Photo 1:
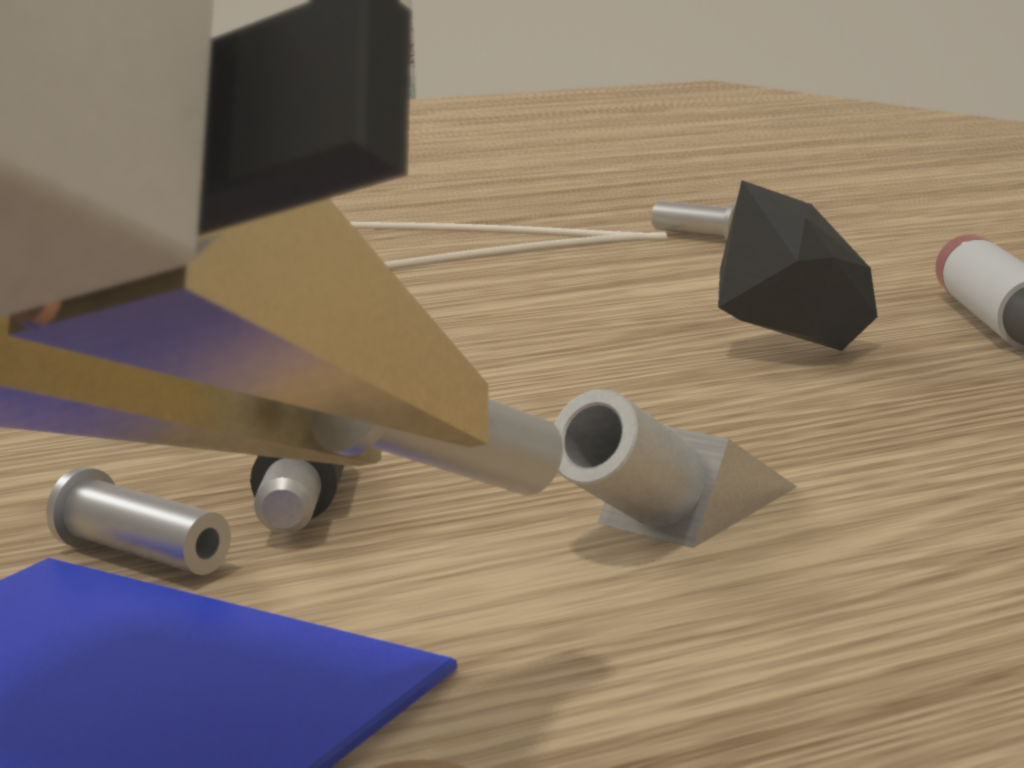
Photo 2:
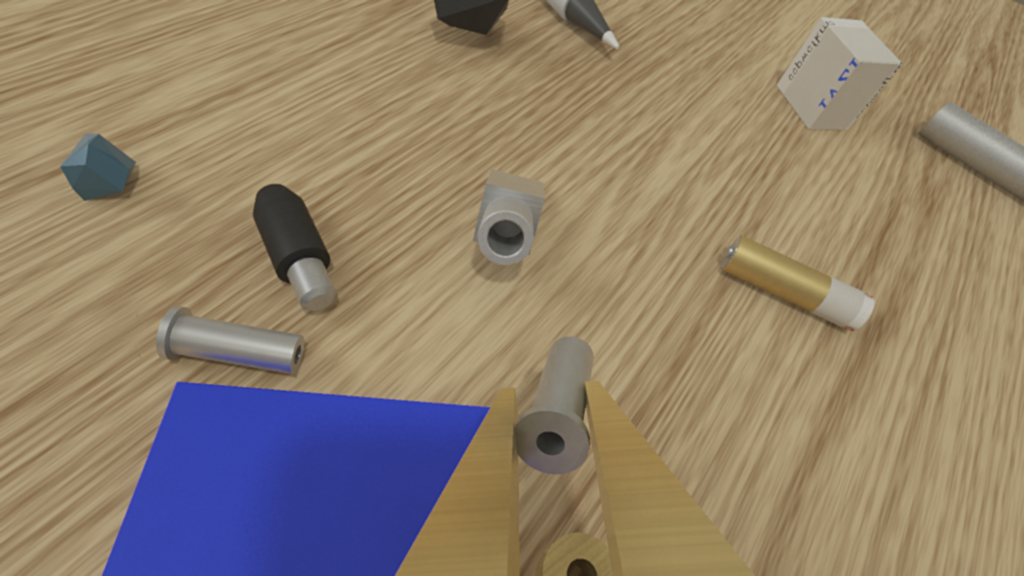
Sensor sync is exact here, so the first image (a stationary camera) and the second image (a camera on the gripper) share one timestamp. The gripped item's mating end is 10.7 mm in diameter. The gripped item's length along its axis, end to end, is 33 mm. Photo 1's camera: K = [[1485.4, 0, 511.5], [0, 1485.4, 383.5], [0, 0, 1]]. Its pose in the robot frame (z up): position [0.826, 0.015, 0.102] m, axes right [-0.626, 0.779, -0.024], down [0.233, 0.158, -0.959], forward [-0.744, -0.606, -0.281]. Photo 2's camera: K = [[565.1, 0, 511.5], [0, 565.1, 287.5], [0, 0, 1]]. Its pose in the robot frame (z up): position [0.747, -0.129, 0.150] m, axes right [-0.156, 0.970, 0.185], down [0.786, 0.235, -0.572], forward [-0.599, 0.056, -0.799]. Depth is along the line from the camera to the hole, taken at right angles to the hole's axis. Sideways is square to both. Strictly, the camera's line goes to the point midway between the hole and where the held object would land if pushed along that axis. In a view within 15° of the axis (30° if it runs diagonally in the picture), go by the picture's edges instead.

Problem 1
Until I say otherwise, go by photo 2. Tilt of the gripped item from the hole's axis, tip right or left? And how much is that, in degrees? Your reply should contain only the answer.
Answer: 11 deg right
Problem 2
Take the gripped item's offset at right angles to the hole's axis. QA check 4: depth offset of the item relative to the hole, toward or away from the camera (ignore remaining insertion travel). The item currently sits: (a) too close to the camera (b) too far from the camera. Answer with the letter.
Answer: b
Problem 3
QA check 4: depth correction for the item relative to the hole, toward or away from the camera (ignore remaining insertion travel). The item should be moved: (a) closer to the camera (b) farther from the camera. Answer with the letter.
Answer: a
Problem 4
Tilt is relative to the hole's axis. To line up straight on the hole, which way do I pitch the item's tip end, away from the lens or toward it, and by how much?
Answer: Away from the lens, 3°
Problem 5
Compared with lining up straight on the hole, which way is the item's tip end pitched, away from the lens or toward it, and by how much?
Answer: Toward the lens, 3°
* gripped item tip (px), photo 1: (533, 456)
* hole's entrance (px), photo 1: (591, 435)
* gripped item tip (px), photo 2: (571, 356)
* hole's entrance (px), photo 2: (505, 238)
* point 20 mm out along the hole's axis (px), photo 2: (502, 257)
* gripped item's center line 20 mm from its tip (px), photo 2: (559, 403)
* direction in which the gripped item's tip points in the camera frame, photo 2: [0.21, -0.38, 0.90]
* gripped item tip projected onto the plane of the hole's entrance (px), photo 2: (561, 296)
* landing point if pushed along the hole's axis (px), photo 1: (672, 539)
